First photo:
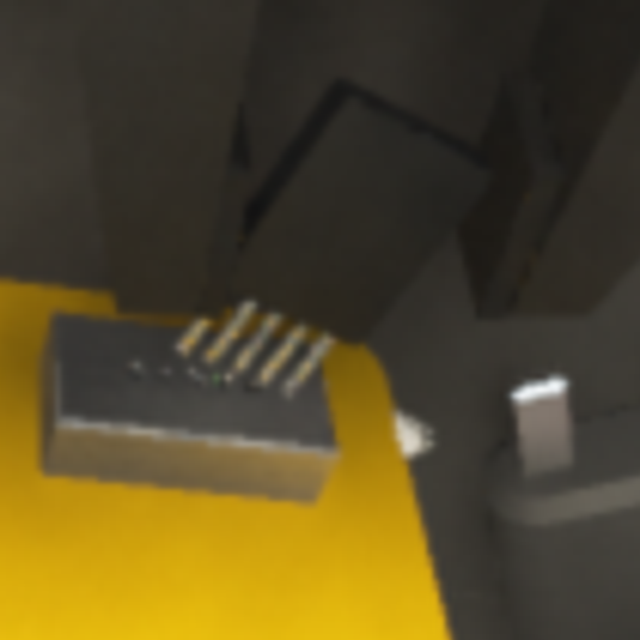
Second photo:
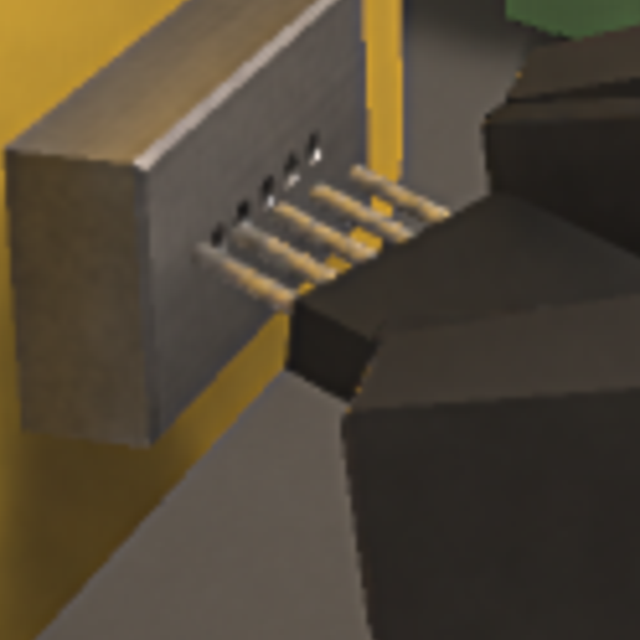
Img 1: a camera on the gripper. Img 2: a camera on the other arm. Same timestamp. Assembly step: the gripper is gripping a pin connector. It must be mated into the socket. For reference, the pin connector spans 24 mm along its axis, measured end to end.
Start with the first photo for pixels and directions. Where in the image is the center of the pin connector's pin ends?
(235,371)
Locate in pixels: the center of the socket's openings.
(194,379)
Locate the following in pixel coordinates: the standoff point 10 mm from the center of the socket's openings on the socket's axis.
(228,288)
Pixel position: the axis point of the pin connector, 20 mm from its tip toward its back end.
(385,170)
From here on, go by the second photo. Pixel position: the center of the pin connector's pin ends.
(279,213)
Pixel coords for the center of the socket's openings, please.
(267,192)
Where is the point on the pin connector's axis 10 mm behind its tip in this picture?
(446,301)
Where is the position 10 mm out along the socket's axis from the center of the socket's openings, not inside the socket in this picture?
(469,215)
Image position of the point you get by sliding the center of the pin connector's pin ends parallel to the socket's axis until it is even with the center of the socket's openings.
(239,208)
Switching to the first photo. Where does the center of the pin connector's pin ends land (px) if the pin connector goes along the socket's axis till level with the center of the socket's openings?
(228,387)
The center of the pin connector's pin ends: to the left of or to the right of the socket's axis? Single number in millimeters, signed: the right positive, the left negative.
3
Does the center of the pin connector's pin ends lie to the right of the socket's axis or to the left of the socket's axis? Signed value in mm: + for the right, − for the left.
3
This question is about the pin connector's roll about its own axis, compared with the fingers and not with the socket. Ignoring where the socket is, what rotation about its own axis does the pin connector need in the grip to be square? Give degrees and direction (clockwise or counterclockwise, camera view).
4° clockwise
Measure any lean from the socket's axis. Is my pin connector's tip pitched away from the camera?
No.
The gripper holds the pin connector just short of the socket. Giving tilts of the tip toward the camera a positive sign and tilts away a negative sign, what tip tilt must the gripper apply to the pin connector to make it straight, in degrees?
-16°
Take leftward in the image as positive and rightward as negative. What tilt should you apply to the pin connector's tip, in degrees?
-14°
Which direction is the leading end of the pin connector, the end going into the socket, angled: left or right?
left
